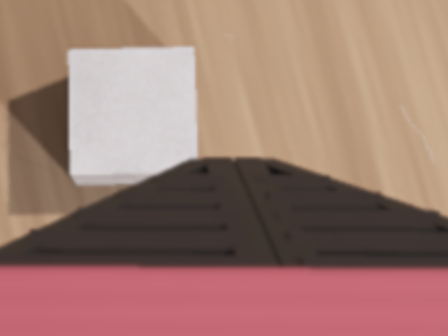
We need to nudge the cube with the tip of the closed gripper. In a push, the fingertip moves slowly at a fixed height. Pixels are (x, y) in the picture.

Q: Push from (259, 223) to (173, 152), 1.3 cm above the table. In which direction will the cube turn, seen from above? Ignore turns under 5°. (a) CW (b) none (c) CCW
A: b
